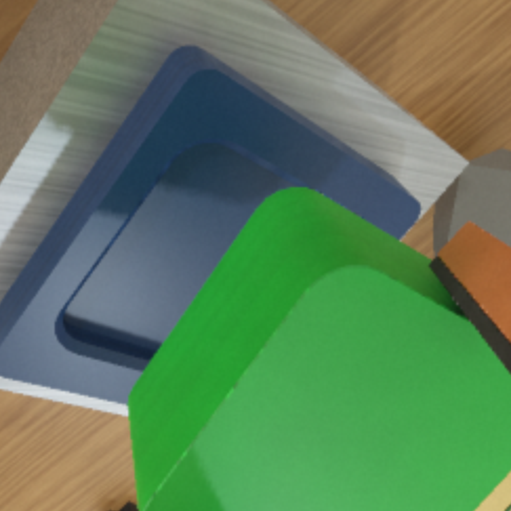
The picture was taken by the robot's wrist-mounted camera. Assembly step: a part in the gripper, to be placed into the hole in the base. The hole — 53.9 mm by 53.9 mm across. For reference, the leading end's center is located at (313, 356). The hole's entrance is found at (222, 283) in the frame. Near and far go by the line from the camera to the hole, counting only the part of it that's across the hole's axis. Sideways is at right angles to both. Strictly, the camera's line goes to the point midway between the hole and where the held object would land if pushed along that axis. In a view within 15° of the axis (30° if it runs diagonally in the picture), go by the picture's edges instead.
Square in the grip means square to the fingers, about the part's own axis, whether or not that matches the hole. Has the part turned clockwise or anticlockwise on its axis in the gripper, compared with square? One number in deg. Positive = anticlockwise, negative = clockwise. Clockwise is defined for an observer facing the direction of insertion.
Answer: 6

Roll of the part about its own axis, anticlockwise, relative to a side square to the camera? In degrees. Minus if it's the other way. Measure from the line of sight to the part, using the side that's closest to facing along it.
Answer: 31

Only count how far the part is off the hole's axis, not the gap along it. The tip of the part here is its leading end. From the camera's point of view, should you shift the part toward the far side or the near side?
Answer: The far side

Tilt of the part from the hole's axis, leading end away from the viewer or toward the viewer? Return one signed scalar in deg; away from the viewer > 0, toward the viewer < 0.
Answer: 13

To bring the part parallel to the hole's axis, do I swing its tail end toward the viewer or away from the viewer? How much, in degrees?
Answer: 13° away

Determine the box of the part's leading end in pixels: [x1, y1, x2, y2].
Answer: [111, 170, 500, 494]

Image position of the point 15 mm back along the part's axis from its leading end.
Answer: (341, 410)

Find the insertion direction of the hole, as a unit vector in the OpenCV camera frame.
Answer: [-0.37, -0.58, 0.73]

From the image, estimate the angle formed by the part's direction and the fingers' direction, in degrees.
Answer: 19

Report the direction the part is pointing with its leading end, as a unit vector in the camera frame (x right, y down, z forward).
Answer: [-0.24, -0.45, 0.86]

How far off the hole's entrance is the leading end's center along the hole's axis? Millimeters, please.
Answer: 33 mm

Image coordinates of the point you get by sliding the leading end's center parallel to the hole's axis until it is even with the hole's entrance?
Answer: (250, 251)
